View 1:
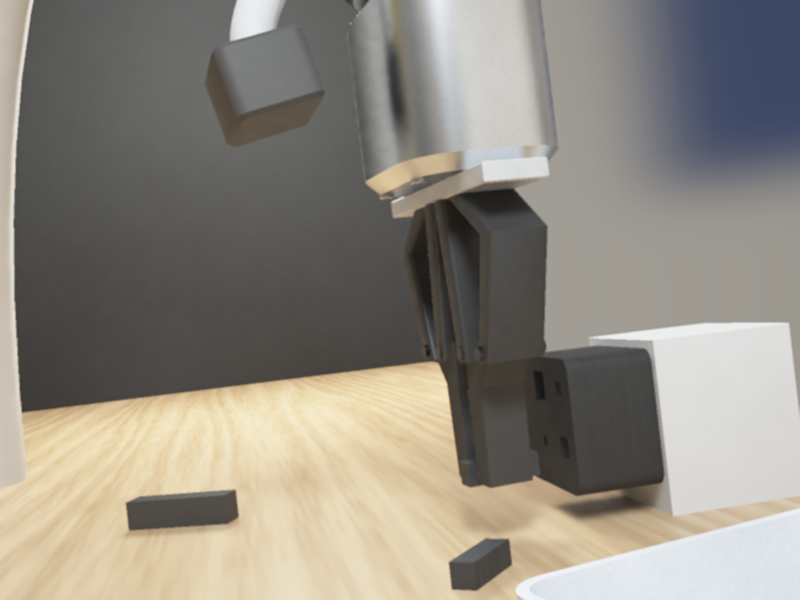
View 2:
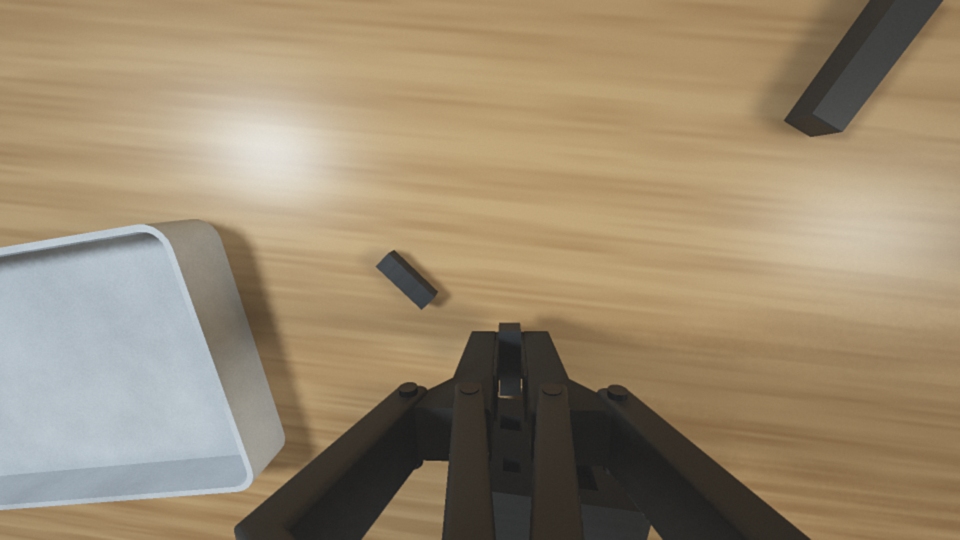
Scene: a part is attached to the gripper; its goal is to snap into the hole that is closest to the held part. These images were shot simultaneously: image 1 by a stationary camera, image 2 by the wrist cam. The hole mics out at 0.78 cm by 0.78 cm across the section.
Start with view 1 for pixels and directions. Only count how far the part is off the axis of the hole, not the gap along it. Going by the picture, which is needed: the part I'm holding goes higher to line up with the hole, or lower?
higher

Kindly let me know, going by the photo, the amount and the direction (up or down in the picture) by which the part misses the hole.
Down, 2.8 mm

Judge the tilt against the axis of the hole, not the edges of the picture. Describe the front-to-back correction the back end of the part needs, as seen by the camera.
Leaning away from the camera

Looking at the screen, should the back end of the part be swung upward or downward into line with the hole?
upward

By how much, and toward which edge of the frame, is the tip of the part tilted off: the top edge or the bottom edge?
2° toward the top edge

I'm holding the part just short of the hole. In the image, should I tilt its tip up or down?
Down

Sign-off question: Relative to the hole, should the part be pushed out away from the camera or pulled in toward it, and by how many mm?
Out away from the camera, 1.0 mm

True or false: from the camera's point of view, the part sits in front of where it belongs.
True

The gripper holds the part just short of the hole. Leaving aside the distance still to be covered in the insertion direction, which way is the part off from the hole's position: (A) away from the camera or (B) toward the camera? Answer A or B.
B
